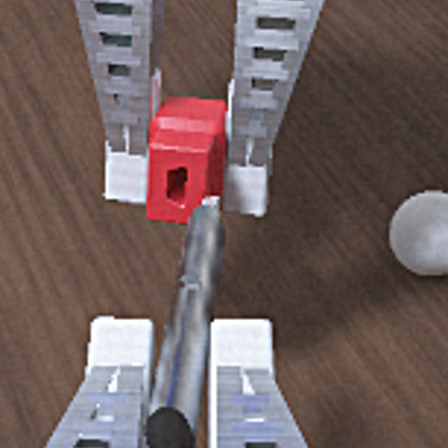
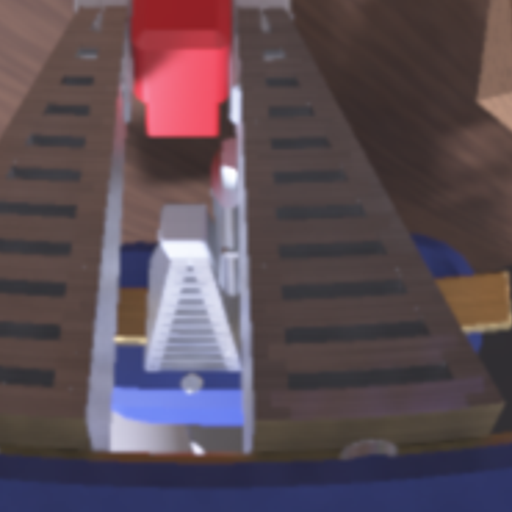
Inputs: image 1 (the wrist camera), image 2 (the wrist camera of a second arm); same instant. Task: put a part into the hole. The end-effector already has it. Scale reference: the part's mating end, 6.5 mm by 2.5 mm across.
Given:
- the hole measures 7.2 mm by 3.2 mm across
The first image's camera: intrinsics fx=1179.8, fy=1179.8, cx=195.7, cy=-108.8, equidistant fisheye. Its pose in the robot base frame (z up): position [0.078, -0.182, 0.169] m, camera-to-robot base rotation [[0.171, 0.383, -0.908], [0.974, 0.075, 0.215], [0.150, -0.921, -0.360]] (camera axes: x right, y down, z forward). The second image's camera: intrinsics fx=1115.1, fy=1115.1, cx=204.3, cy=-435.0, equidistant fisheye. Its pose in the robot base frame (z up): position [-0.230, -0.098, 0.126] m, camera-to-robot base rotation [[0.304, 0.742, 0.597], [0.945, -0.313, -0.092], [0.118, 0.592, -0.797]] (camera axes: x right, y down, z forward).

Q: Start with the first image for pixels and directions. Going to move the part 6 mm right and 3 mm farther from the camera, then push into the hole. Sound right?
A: No. That move goes the wrong way. Tilt the part's tail end 4 degrees left and 8 degrees closer to the camera, pivoting on its tip. Twist it 3 degrees clockwise, as seen from its tail end. Move the part 6 mm left and 3 mm farther from the camera. Then guide it straight in.
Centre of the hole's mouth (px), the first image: (176, 186)
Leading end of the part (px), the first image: (209, 211)
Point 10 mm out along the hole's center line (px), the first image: (168, 209)
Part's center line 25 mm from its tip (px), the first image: (193, 305)
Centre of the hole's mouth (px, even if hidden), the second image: (183, 99)
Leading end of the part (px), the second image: (229, 154)
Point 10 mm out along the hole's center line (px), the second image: (184, 137)
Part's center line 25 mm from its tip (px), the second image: (231, 213)
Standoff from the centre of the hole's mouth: 12 mm
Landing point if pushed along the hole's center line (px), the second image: (231, 108)
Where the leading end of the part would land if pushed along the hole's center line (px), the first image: (218, 182)
